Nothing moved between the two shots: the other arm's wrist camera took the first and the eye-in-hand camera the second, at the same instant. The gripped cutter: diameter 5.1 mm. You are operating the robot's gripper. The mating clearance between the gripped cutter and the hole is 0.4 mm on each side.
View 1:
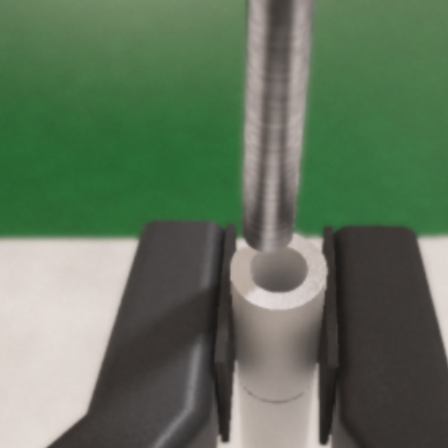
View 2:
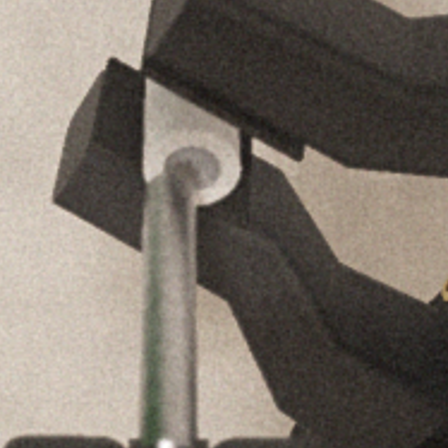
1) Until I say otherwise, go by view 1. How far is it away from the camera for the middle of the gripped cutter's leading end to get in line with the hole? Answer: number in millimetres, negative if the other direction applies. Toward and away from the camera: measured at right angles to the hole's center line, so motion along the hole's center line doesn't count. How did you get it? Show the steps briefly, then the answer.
View 1: leading end at [267, 235], hole at [278, 268]
View 2: leading end at [169, 190], hole at [192, 169]
Let g be the gap along the axis, d the offset away from view 1's camera, and s the offset to the right in view 1
s ≈ -1.1 mm
In view 1 it looks 3.2 mm out along the axis: 0.59 g + 0.81 d + 0.01 s = 3.2
In view 2 it looks 2.0 mm out along the axis: 0.66 g - 0.38 d - 0.65 s = 2.0
Solving: g = 3.0 mm, d = 1.8 mm
So: -1.8
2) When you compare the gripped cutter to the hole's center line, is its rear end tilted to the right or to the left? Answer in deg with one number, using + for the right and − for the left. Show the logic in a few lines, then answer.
Leading end at [267, 235]
20 mm back along its center line: [276, 73]
If it were straight, that would be at [268, 76]
The difference has a component of 8.3 px to the right
At about 12.79 px/mm, that's 8.3 / 12.79 = 0.6 mm
Its rear end leans asin(0.6 / 20) = 2° that way, so its leading end points to the left
So: 2
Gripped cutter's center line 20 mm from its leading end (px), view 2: [168, 341]
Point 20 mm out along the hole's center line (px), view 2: [193, 321]
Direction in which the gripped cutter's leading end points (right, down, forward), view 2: [-0.01, -0.80, 0.60]
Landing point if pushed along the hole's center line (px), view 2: [169, 169]
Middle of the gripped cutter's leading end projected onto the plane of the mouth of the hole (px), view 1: [267, 253]
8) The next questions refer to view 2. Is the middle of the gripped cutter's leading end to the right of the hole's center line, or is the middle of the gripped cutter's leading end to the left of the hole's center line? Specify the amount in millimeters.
2.2 mm left
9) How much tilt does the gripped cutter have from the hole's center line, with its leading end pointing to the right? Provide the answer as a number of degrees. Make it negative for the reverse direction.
0
